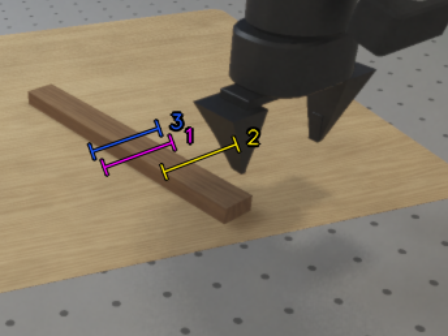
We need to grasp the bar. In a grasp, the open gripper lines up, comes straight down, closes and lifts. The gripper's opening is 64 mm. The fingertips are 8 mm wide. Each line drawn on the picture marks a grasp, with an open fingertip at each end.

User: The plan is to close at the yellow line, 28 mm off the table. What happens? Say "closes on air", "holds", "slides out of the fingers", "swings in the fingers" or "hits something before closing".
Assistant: closes on air
